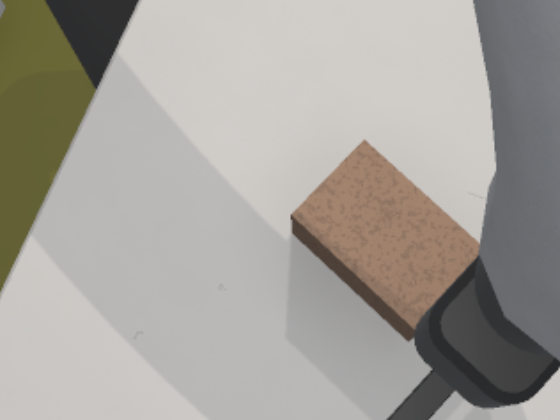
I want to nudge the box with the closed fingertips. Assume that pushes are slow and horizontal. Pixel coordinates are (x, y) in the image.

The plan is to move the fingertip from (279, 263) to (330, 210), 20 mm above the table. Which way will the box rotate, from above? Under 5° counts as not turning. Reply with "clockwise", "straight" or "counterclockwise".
clockwise
